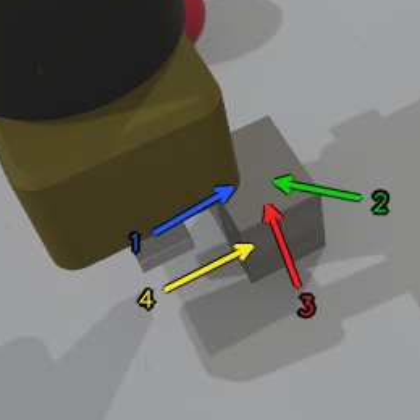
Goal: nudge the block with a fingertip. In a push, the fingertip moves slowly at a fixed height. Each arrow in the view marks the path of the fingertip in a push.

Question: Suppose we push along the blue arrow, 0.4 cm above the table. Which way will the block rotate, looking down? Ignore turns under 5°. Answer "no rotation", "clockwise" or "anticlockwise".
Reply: clockwise
